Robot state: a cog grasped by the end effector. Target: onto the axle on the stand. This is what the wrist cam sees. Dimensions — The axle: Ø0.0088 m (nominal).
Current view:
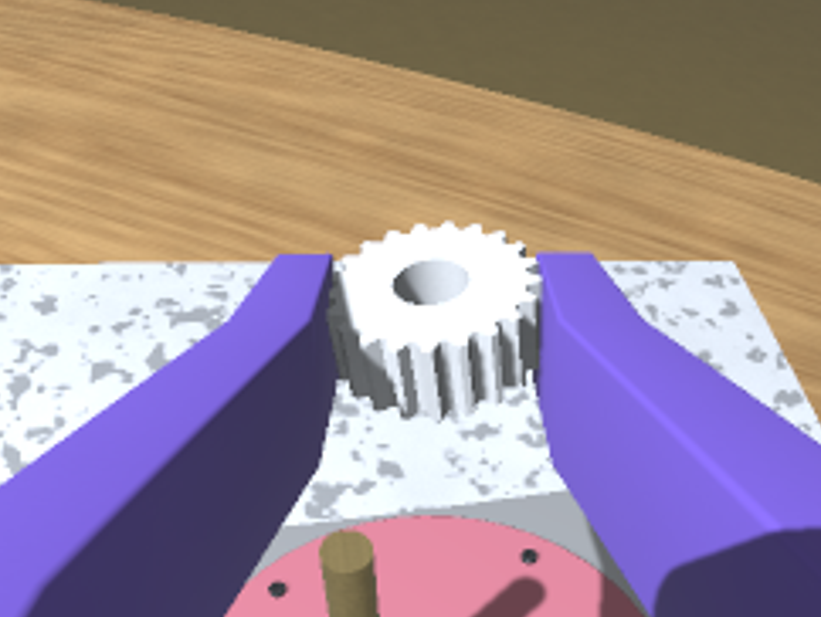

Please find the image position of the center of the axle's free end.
[346, 551]
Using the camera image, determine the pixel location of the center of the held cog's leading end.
[439, 348]
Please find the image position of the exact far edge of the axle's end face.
[345, 529]
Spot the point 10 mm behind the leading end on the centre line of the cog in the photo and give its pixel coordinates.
[431, 287]
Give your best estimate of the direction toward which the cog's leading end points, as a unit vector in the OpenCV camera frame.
[0.10, 0.80, 0.60]
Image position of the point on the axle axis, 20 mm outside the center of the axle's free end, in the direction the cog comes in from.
[336, 469]
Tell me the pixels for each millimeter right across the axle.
6.2
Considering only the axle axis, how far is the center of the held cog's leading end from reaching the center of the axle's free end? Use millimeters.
43 mm
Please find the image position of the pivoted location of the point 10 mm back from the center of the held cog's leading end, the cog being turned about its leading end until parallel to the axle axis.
[439, 288]
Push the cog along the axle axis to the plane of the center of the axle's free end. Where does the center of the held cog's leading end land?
[440, 545]
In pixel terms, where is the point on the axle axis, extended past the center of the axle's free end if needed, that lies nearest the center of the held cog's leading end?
[324, 354]
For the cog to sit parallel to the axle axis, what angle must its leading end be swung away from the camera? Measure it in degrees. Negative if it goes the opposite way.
2
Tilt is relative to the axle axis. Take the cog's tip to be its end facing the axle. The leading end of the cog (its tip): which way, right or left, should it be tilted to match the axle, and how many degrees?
Left, 6°
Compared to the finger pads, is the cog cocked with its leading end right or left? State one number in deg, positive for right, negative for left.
6
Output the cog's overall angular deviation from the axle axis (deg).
6 deg
